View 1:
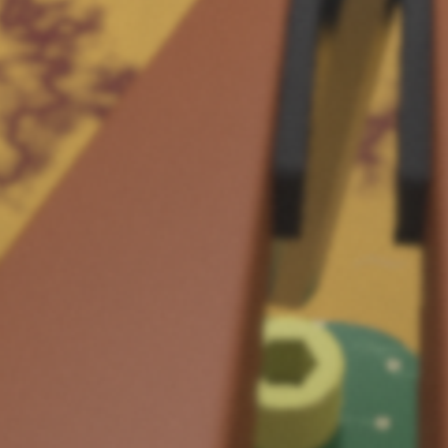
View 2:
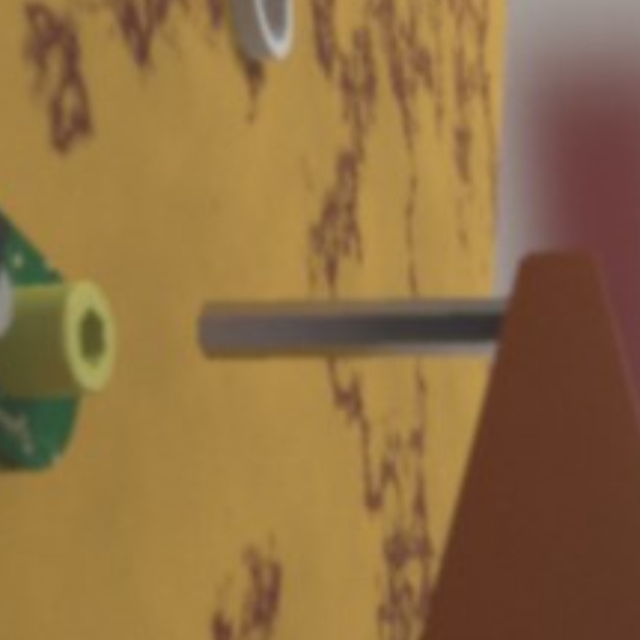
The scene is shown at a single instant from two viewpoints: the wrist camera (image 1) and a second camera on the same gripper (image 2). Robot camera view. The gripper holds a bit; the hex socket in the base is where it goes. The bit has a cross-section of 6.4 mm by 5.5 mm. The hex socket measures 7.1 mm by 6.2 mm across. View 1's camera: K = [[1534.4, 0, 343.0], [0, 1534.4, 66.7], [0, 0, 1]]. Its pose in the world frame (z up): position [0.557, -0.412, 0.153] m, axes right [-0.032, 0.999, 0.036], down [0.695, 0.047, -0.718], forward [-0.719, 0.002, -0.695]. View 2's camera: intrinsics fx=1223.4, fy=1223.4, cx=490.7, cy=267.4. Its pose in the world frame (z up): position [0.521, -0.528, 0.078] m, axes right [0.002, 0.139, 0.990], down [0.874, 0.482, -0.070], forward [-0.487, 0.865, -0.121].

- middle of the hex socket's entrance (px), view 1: (285, 362)
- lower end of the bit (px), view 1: (286, 288)
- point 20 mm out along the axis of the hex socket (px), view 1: (287, 240)
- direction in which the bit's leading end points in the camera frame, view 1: [-0.18, 0.72, 0.67]
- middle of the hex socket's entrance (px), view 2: (92, 338)
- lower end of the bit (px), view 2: (202, 330)
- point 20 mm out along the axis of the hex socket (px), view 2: (271, 326)
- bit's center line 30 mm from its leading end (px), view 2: (483, 326)
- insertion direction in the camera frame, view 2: [-0.99, 0.07, 0.12]
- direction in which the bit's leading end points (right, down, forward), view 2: [-1.00, 0.01, -0.02]
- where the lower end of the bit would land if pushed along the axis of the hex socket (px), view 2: (92, 337)
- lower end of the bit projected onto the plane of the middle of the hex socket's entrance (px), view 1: (285, 361)
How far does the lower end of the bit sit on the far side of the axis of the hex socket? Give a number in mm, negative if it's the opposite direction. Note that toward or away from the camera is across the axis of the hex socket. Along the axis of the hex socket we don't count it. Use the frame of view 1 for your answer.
0.0
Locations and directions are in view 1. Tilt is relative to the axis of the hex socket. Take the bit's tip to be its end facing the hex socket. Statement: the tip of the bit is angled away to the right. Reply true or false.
false
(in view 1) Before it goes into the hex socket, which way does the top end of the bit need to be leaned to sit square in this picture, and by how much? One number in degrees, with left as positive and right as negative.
9°
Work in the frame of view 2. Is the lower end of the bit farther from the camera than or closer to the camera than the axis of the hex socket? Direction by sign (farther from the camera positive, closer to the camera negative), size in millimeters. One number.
0.0
